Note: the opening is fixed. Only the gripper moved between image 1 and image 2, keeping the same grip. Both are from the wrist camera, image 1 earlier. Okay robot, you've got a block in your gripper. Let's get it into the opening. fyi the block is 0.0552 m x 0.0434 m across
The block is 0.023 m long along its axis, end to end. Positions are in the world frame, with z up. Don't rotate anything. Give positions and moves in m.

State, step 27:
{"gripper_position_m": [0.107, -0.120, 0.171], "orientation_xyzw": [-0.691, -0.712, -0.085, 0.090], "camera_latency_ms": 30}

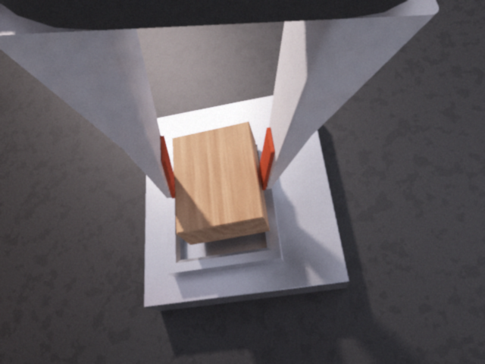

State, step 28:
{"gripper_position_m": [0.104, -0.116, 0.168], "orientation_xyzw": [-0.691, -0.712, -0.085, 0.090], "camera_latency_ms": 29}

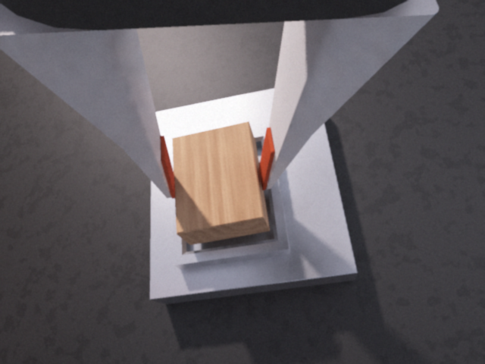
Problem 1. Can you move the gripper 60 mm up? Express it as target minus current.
[0.000, 0.000, 0.060]
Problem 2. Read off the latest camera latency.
29 ms
